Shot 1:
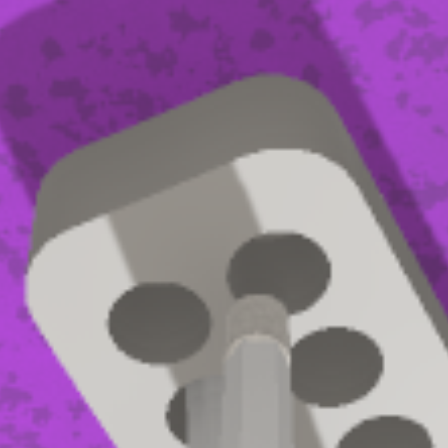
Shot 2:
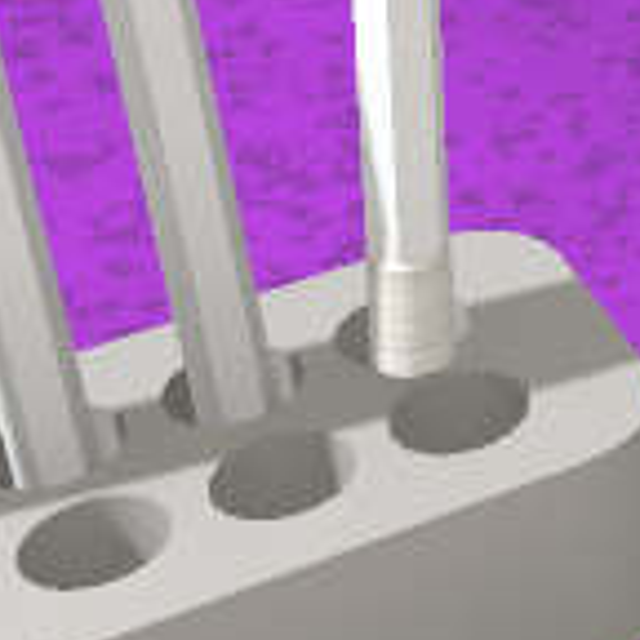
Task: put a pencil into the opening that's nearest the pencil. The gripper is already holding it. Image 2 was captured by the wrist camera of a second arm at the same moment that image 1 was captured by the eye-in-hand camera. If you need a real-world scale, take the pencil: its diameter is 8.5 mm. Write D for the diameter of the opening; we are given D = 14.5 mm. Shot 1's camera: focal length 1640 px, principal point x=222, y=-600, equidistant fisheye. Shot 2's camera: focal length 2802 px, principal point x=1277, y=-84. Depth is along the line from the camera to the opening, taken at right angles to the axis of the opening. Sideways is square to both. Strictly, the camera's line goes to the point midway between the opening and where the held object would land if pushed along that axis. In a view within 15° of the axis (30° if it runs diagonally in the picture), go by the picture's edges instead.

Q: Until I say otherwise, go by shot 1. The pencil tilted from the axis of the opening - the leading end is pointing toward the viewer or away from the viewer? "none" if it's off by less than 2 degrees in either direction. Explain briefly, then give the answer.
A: If it were straight, the pencil would be seen about 32° from end-on
It's seen about 26° from end-on
Its rear end leans 32 - 26 = 6° toward the viewer, so its leading end points away from the viewer
=> away
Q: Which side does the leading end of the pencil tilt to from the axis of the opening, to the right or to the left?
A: right
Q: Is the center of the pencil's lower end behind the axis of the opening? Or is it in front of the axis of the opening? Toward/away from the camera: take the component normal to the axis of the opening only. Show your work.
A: Shot 1: leading end at x=257, y=317, opening at x=279, y=274
Shot 2: leading end at x=413, y=363, opening at x=459, y=411
Let g be the gap along the axis, d the offset away from shot 1's camera, and s the offset to the right in shot 1
s ≈ -3.7 mm
In shot 1 it looks 5.6 mm out along the axis: 0.51 g + 0.86 d + 0.01 s = 5.6
In shot 2 it looks 5.9 mm out along the axis: 0.82 g + 0.05 d - 0.57 s = 5.9
Solving: g = 4.4 mm, d = 4.0 mm
=> behind
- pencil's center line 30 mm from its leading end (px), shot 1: x=257, y=421
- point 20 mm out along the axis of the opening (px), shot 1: x=290, y=349
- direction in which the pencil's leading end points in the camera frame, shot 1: [0.02, 0.10, 0.99]
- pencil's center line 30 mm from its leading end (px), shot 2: x=401, y=107
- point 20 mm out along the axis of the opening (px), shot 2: x=431, y=252
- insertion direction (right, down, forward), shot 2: [0.01, 0.89, 0.45]
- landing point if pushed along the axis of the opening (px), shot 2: x=419, y=397
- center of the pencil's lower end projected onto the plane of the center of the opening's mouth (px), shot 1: x=255, y=301
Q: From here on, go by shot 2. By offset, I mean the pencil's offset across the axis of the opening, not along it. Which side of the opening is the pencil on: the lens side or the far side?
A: the far side
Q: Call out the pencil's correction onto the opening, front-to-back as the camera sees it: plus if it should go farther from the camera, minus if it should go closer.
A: -4.1 mm
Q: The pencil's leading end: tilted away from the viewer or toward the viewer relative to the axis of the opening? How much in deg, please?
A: toward, 3 degrees
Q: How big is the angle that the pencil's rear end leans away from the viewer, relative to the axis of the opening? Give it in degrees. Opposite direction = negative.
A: 3
